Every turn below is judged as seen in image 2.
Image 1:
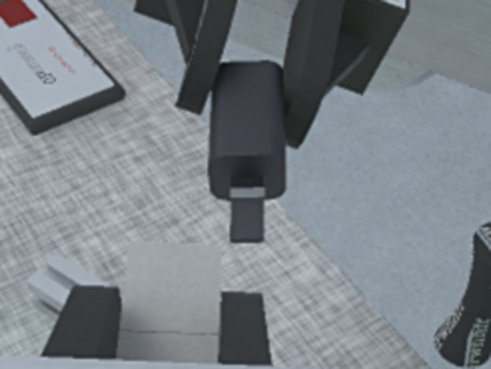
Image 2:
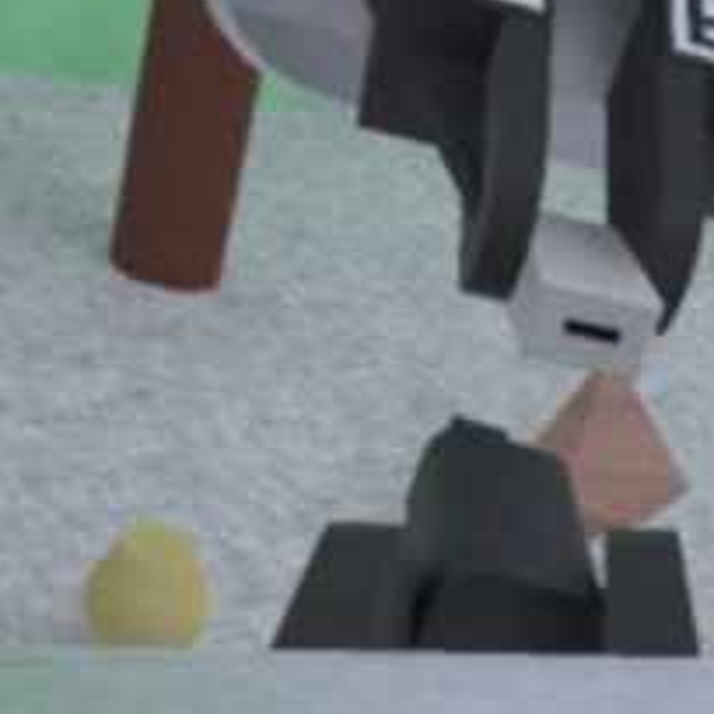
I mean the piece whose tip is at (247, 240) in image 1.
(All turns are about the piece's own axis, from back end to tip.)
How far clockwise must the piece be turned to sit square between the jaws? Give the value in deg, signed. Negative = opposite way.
-20
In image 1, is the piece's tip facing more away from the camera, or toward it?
toward
